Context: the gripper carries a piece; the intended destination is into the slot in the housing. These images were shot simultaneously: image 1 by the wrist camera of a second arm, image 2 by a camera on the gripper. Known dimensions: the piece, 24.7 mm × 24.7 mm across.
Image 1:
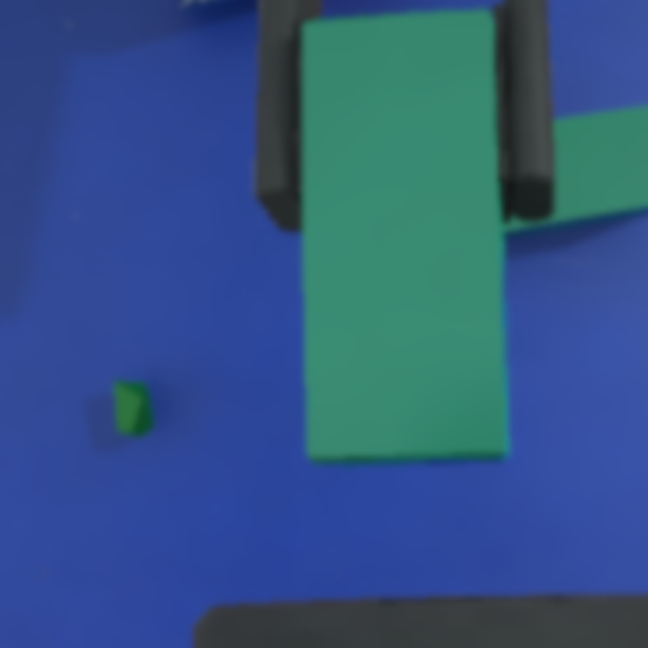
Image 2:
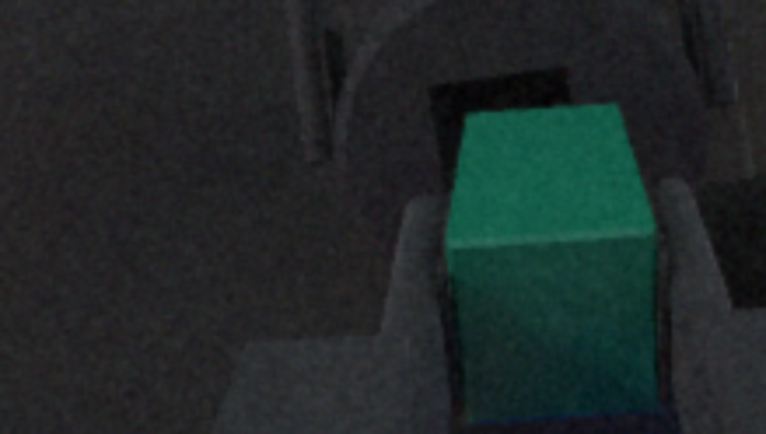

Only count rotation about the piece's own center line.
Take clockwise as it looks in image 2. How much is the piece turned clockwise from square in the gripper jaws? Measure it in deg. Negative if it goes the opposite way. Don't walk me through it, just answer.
0

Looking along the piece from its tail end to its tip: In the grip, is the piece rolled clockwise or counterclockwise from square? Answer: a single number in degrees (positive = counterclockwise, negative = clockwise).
0

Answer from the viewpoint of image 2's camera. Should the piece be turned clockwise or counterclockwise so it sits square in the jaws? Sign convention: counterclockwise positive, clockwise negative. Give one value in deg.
0

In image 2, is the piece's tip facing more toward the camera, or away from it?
away
